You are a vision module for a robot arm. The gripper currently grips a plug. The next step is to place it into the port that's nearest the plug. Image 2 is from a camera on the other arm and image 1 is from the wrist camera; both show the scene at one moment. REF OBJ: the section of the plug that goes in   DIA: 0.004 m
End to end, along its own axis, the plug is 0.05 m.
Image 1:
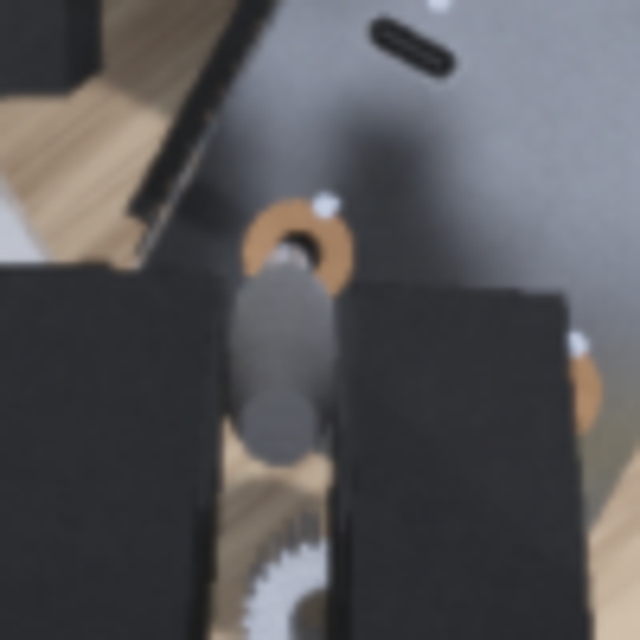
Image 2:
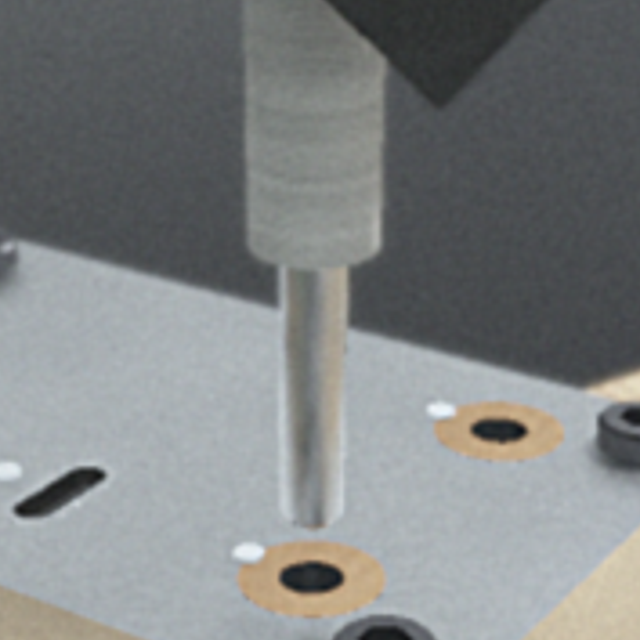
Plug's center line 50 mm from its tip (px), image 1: (278, 427)
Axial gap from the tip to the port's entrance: 5.0 mm
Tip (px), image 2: (312, 518)
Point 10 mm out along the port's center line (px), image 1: (297, 276)
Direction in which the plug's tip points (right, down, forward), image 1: [0.01, 0.00, 1.00]
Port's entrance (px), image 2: (311, 578)
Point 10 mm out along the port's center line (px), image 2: (312, 440)
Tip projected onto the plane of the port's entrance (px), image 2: (311, 586)
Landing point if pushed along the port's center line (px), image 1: (286, 254)
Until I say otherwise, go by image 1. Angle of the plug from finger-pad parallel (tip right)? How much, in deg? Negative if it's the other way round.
0.0
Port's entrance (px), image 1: (298, 253)
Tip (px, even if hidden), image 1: (286, 266)
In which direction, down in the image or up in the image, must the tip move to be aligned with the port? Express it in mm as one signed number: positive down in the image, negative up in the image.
-0.1
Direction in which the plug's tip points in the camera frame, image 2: [0.00, 0.79, 0.61]
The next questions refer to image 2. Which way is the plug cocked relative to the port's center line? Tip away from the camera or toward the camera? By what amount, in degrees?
0.0 deg
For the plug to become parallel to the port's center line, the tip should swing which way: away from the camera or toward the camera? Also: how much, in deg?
0.0 deg
